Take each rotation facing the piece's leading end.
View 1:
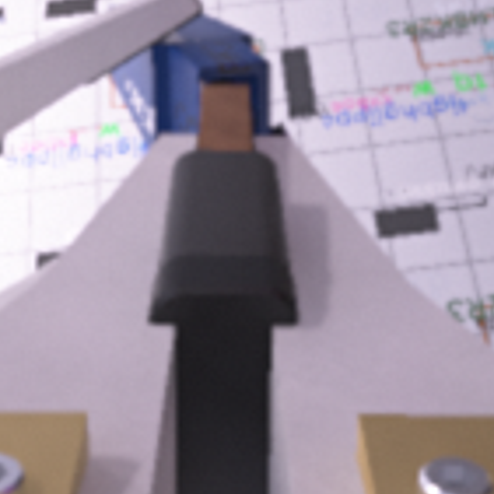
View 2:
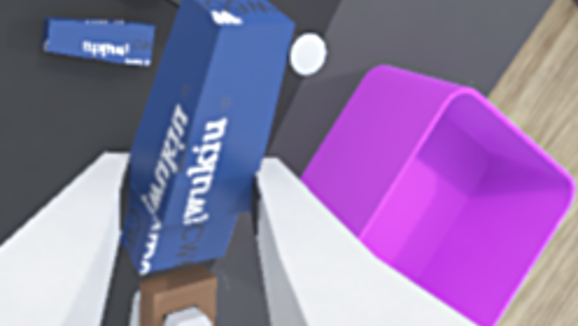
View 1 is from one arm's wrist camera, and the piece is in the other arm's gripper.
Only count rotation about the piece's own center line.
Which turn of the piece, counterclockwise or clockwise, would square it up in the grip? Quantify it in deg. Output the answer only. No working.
counterclockwise, 30 degrees

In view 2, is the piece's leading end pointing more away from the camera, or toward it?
away
